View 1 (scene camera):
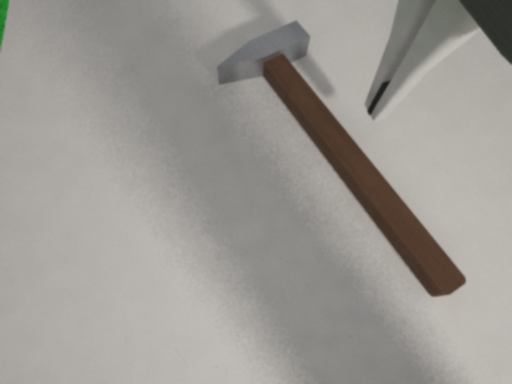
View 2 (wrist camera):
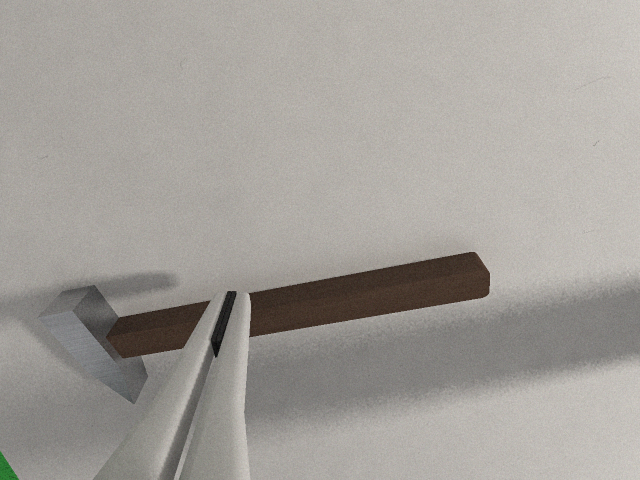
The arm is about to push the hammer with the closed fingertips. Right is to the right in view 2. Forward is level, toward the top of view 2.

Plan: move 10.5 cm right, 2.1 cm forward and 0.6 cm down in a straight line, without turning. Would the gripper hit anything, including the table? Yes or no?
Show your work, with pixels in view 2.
Path of the gripper's tip: (233, 298) to (464, 255)
Height above the table: 2.7 cm to 2.1 cm
Nothing is in the way.
Answer: No
